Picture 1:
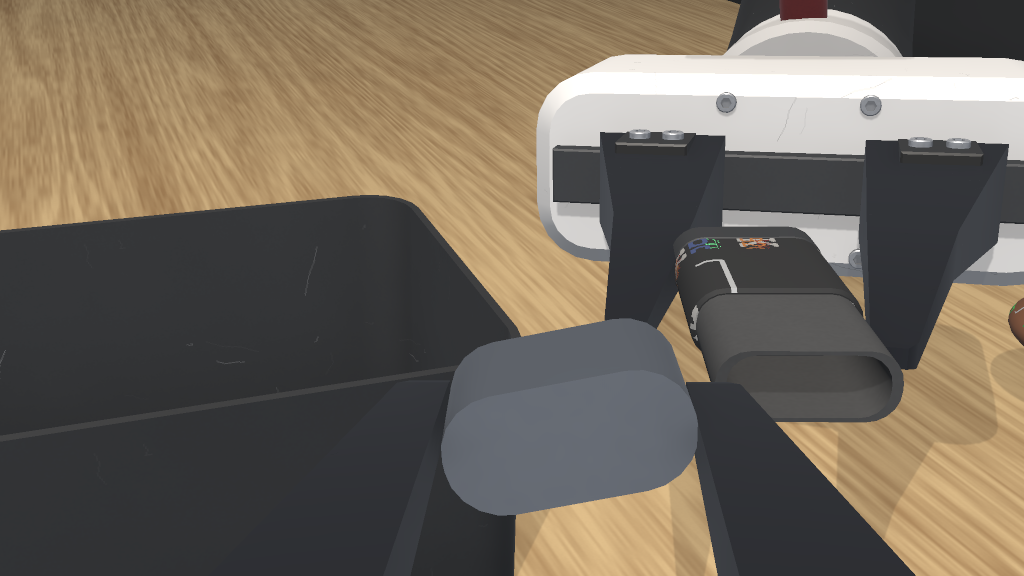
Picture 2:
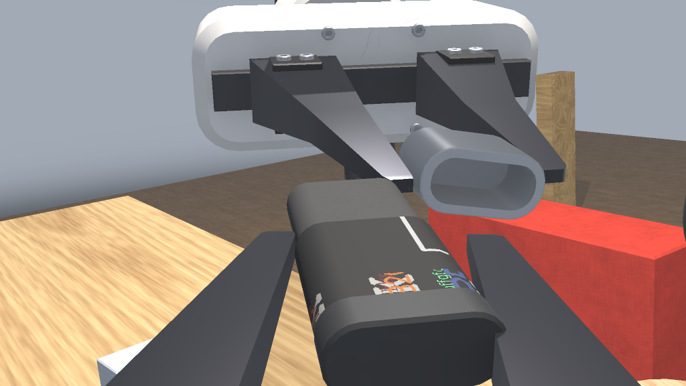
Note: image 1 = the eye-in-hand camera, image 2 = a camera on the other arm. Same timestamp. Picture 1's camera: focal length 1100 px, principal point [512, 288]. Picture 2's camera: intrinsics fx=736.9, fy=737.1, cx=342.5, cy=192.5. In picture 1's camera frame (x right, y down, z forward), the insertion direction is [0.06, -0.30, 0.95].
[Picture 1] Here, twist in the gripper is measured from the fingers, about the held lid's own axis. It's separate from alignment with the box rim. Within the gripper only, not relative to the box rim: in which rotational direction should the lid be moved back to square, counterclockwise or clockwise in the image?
Clockwise

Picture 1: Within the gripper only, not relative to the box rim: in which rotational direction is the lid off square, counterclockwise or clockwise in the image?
Counterclockwise

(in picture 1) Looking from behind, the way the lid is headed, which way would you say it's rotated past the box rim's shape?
Counterclockwise.

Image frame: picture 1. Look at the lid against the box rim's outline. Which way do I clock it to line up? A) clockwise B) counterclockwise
A

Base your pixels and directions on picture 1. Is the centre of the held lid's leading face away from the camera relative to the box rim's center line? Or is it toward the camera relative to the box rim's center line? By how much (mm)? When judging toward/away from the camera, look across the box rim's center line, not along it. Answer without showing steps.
toward, 9.0 mm

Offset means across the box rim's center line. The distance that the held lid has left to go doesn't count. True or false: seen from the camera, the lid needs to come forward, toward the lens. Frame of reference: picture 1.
False

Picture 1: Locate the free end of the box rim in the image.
[808, 387]

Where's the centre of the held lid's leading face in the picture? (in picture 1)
[564, 384]

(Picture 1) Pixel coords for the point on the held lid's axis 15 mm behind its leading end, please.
[568, 433]

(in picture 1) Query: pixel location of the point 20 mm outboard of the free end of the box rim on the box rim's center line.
[843, 454]

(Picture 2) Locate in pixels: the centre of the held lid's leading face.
[484, 184]

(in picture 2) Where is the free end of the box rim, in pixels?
[343, 202]

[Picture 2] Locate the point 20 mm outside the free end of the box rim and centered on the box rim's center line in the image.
[330, 173]

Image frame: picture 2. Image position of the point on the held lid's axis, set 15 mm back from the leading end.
[460, 165]

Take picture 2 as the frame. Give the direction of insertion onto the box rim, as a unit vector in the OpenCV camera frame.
[0.16, 0.33, -0.93]

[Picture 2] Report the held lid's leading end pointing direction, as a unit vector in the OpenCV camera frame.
[0.21, 0.33, -0.92]

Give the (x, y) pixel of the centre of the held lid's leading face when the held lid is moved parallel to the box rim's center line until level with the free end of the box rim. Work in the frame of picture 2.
[487, 187]

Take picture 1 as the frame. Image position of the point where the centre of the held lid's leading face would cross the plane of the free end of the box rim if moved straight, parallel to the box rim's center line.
[564, 378]

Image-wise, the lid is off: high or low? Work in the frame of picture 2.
High

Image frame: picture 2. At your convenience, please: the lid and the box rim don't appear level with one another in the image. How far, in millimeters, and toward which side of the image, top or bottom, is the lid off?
Toward the top, 1.5 mm
